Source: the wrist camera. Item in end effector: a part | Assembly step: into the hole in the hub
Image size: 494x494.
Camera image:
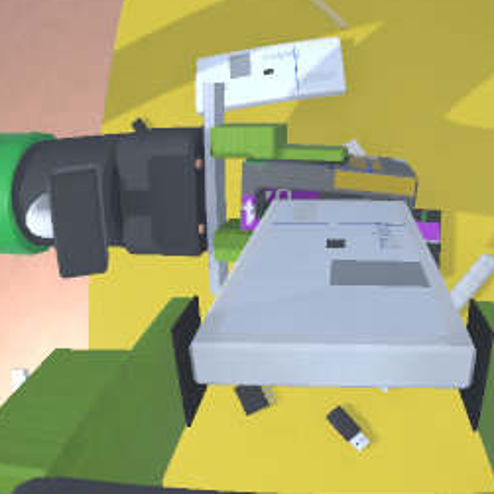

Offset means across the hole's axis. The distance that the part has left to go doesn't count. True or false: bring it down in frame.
True
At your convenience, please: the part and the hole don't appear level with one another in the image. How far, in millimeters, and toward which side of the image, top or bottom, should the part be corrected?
Toward the bottom, 2.1 mm
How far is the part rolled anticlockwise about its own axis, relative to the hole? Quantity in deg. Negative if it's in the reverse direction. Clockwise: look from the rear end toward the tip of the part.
4.4
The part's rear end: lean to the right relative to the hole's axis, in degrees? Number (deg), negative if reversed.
0.0
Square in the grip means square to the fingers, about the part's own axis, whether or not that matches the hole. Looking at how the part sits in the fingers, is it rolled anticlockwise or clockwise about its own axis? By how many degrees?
0.0°
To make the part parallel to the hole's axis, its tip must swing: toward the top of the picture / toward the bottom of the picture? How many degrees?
0.0°
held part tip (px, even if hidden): (339, 210)
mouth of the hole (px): (323, 209)
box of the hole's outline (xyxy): [254, 188, 393, 230]
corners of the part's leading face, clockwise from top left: (274, 201), (403, 203), (402, 220), (275, 218)
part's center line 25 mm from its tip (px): (338, 224)
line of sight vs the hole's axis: 13.6°
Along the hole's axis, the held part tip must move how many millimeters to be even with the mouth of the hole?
Can't tell exactly when looking along the axis: roughly 0 to 21 mm. A side view would help.
